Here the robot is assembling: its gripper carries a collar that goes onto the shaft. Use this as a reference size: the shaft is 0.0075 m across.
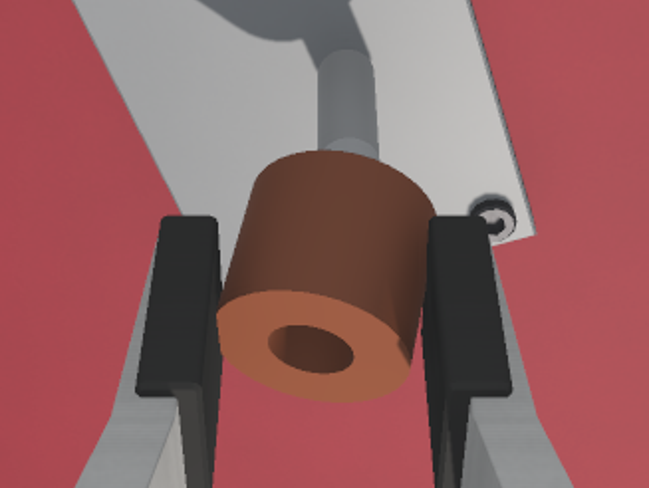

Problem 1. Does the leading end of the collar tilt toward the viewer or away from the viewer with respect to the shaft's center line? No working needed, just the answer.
toward

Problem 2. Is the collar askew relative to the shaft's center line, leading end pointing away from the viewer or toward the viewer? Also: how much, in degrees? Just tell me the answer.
toward, 15.5°

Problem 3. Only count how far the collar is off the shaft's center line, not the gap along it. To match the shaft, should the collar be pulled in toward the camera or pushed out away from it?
Pulled in

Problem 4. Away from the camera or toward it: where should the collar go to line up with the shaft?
Toward it

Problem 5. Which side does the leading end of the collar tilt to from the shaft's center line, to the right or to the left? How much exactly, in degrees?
right, 12.1°
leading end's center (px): [344, 211]
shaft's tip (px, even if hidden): [349, 171]
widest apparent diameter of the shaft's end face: 37 px
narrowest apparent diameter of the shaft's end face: 31 px
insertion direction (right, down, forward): [0.00, -0.67, 0.75]
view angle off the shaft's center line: 34.7°
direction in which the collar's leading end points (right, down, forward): [0.20, -0.83, 0.52]
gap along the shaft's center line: 5.0 mm
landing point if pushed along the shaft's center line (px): [343, 187]
